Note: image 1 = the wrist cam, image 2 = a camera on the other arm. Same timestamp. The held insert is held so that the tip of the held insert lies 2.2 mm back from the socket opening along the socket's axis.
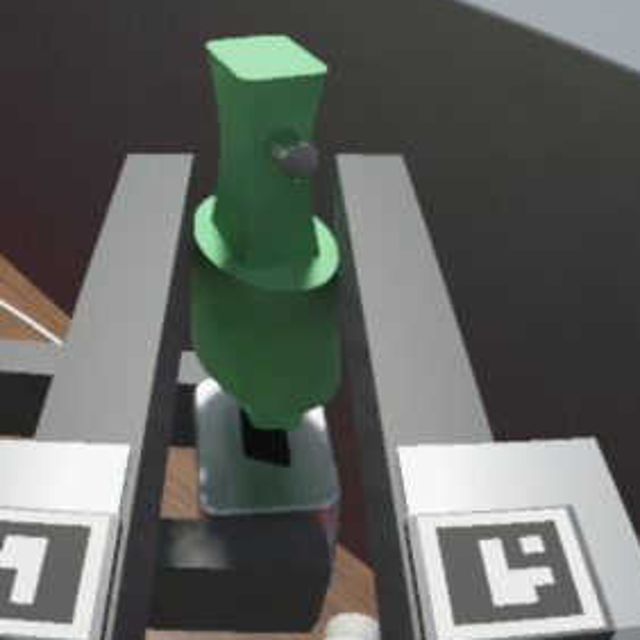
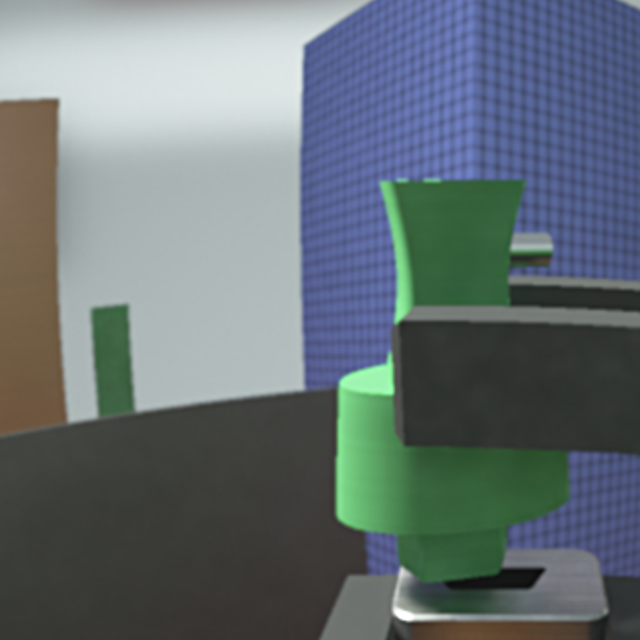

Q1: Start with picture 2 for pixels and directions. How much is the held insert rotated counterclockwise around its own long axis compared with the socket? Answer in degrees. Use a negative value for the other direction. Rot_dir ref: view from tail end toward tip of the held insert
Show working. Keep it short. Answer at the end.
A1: Across its tip, its midline runs from (404, 574) to (508, 561)
Matched to the socket, that would run from (404, 567) to (509, 568)
So it's rolled about 15° counterclockwise
Final answer: +15
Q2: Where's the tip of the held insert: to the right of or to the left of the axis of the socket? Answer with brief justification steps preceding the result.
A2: Tip at (457, 567), socket at (490, 578)
Gap along the axis ≈ 2.2 mm
Pushed straight in, it lands at (457, 577)
Its miss has a component of 32.9 px left
Scale that way ≈ 4.94 px/mm
Offset = 32.9 / 4.94 = 6.7 mm
Final answer: left
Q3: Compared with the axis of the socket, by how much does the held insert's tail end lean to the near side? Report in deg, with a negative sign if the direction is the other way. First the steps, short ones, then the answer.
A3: Tip at (457, 567)
50 mm back along its center line: (452, 318)
If it were straight, that would be at (451, 318)
The difference has a component of 0.5 px to the far side
At about 1.1 px/mm, that's 0.5 / 1.1 = 0.5 mm
Its tail end leans asin(0.5 / 50) = 1° that way, so its tip points to the near side
Final answer: -1
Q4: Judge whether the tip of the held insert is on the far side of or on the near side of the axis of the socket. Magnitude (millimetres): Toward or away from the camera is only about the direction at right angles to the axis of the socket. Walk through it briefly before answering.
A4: Picture 2: tip at (457, 567), socket at (490, 578)
Picture 1: tip at (262, 401), socket at (263, 430)
Let g be the gap along the axis, d the offset away from picture 2's camera, and s the offset to the right in picture 2
s ≈ -6.7 mm
In picture 2 it looks 2.1 mm out along the axis: 0.86 g + 0.51 d + 0.01 s = 2.1
In picture 1 it looks -0.1 mm across the axis (right is positive): 0.99 d + 0.11 s = -0.1
Solving: g = 2.1 mm, d = 0.6 mm
Final answer: 0.6 mm to the far side
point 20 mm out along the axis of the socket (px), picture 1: (263, 351)
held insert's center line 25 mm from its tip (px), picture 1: (263, 302)
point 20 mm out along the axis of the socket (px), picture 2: (489, 487)
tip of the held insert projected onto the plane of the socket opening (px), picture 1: (263, 409)
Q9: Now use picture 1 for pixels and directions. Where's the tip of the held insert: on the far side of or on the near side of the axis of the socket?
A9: far side
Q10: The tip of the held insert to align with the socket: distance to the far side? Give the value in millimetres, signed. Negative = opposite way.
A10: -6.7
